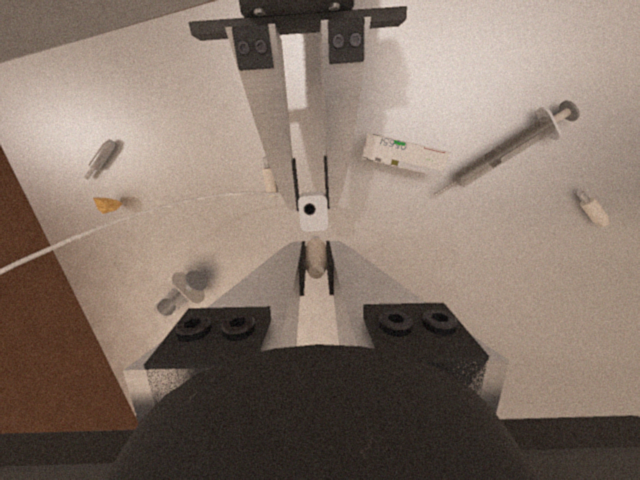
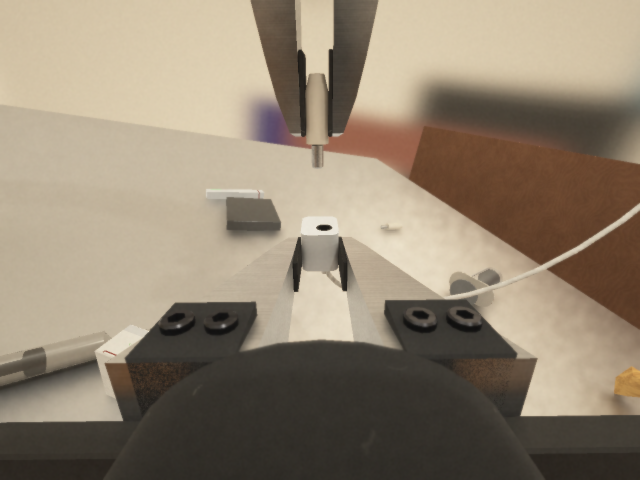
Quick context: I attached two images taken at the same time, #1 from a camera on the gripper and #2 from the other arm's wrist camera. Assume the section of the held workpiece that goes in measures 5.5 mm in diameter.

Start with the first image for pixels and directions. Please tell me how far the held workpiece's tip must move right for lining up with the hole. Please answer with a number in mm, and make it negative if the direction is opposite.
-4
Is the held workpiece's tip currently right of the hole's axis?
Yes
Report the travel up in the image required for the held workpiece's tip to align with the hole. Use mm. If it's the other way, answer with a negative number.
12
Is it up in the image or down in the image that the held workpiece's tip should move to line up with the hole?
Up
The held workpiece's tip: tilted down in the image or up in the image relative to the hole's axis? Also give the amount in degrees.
Up, 2 deg
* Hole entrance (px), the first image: (309, 209)
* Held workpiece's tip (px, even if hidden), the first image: (315, 240)
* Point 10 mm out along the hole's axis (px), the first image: (309, 212)
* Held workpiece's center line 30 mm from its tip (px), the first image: (316, 263)
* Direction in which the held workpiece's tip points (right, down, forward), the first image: [-0.02, -0.35, 0.94]
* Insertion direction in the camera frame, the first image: [-0.02, -0.31, 0.95]
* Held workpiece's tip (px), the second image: (317, 168)
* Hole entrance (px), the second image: (324, 227)
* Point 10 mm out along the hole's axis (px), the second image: (324, 207)
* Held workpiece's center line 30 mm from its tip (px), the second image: (316, 96)
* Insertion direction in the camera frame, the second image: [0.01, 0.89, 0.45]
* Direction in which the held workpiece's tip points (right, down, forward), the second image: [0.01, 0.91, 0.41]
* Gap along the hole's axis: 25 mm
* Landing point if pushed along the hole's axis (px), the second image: (318, 218)
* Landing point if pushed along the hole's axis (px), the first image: (315, 227)
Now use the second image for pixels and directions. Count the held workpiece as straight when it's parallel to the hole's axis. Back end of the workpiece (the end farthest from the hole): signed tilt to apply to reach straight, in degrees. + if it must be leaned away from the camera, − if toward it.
-2°
